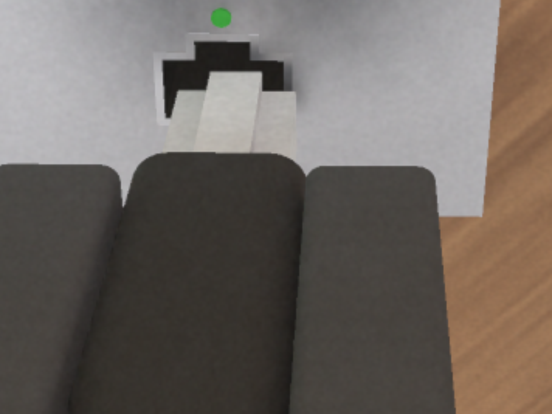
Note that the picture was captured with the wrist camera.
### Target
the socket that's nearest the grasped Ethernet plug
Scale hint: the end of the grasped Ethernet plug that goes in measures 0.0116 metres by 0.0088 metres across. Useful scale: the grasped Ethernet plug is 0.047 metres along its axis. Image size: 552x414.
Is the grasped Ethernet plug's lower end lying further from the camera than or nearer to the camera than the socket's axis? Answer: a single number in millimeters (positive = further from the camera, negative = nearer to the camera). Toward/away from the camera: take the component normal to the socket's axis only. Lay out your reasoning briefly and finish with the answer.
Tip at [238, 118], socket at [223, 89]
Gap along the axis ≈ 2.6 mm
Pushed straight in, it lands at [240, 103]
Its miss has a component of 11.3 px further from the camera
Scale that way ≈ 8.18 px/mm
Offset = 11.3 / 8.18 = 1.4 mm
Final answer: 1.4
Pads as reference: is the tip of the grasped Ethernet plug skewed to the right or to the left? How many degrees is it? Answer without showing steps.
0 deg
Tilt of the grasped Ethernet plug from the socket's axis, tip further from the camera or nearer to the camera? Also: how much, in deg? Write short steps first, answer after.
Tip at [238, 118]
30 mm back along its center line: [201, 335]
If it were straight, that would be at [208, 346]
The difference has a component of 10.4 px nearer to the camera
At about 9.58 px/mm, that's 10.4 / 9.58 = 1.1 mm
Its back end leans asin(1.1 / 30) = 2° that way, so its tip points further from the camera
Final answer: 2 deg further
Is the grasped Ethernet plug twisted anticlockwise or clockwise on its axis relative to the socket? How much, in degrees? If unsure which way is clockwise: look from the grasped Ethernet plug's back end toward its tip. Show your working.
Across its tip, its midline runs from [180, 117] to [296, 118]
Matched to the socket, that would run from [180, 116] to [296, 119]
So it's rolled about 1° anticlockwise
Final answer: 1 deg anticlockwise
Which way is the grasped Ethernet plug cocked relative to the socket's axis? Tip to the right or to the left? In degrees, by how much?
1 deg right
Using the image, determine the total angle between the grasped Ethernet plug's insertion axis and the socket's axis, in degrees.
2
